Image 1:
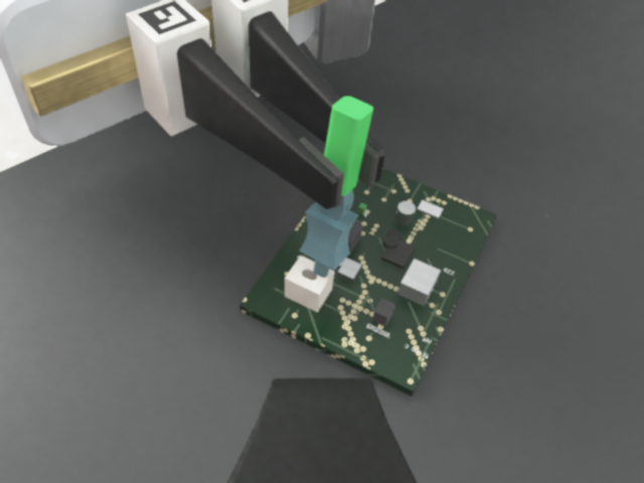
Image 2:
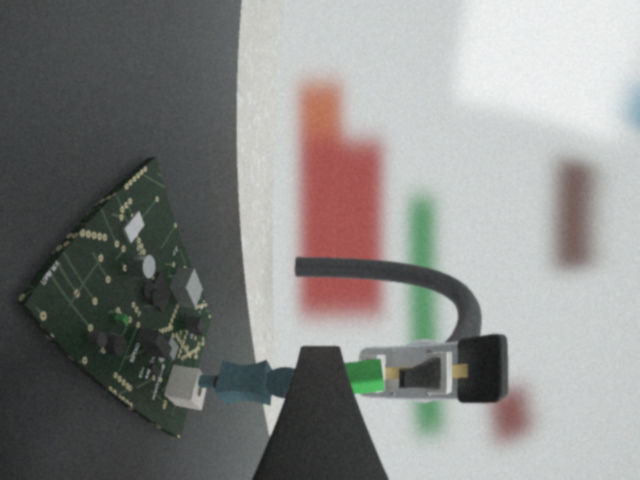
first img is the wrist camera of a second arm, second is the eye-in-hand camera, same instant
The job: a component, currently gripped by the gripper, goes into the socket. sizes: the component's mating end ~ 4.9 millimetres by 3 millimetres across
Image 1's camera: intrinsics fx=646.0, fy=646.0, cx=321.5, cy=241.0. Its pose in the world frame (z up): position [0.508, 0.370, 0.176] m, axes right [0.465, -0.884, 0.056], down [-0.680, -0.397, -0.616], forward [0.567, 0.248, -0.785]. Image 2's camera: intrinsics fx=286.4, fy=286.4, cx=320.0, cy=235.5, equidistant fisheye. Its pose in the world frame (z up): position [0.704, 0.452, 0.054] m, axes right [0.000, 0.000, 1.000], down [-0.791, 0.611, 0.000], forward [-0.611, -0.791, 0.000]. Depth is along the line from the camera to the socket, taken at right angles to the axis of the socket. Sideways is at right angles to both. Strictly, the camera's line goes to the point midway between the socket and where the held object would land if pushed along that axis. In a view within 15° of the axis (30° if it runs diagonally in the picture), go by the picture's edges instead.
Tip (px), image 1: (320, 272)
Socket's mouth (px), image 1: (309, 274)
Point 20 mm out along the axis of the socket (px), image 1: (312, 234)
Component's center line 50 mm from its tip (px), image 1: (346, 139)
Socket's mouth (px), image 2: (200, 390)
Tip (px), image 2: (200, 381)
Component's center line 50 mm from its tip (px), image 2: (350, 378)
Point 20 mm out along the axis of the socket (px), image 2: (256, 396)
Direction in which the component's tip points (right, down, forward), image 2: [-0.99, 0.13, 0.10]
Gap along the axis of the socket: 0 mm
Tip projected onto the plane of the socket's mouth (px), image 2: (199, 380)
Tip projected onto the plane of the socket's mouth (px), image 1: (320, 273)
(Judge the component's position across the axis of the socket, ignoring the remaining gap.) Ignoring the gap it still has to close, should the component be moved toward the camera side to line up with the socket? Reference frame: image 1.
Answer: Yes
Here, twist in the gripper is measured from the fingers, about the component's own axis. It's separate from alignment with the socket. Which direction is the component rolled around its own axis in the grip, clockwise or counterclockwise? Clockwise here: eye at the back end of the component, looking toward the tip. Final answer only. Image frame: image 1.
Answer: Counterclockwise
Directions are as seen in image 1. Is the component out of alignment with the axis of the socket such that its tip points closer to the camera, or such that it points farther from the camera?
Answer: Closer
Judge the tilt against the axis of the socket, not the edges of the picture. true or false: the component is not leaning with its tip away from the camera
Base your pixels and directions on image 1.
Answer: true
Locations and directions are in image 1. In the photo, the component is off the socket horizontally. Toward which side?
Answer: The right side
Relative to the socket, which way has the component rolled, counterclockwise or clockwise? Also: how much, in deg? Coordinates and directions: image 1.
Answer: Clockwise, 5°
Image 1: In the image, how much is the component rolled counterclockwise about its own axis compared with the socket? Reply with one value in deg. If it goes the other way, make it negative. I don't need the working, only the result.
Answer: -5
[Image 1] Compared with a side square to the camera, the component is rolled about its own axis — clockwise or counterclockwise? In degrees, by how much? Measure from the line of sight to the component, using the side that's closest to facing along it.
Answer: Clockwise, 24°
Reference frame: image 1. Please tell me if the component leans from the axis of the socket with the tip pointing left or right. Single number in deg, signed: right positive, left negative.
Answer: -4
